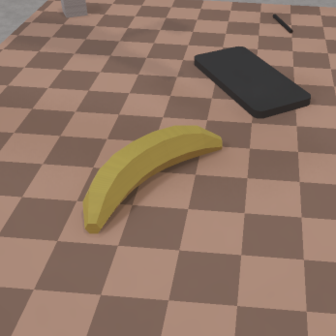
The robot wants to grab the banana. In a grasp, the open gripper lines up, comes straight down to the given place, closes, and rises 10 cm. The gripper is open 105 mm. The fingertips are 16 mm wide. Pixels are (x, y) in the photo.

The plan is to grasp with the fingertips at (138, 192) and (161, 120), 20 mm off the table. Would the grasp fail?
Yes
